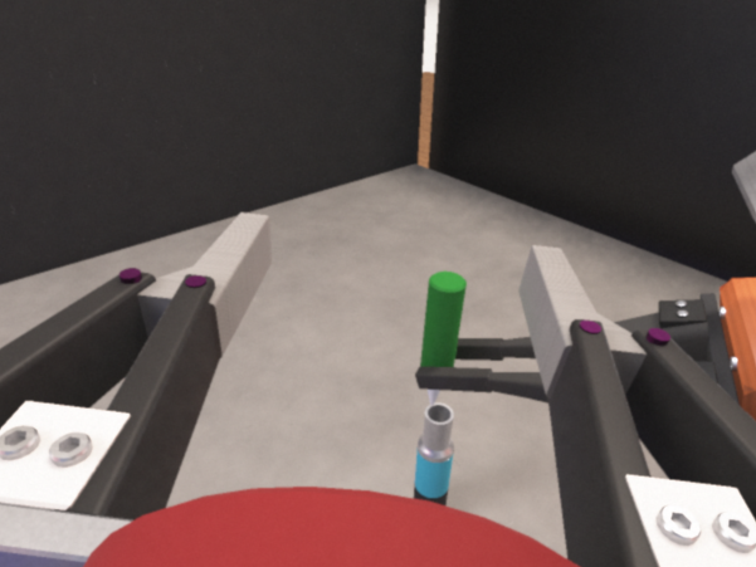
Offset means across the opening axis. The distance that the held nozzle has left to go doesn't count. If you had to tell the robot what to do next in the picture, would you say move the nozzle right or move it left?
I'd say move it right.
